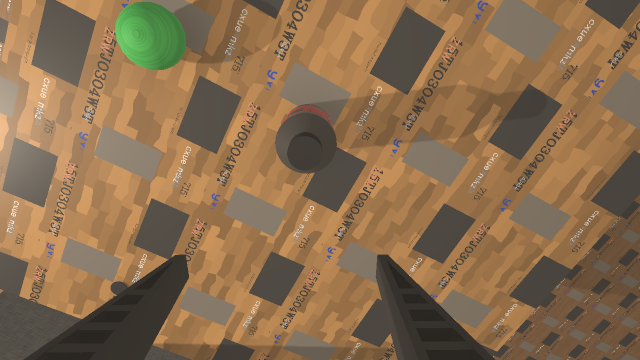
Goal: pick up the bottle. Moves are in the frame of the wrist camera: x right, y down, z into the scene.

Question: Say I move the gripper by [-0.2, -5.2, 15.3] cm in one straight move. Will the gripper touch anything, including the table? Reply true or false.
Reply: false

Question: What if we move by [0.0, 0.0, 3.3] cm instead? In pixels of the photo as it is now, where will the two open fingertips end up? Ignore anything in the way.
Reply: [217, 246] and [363, 246]
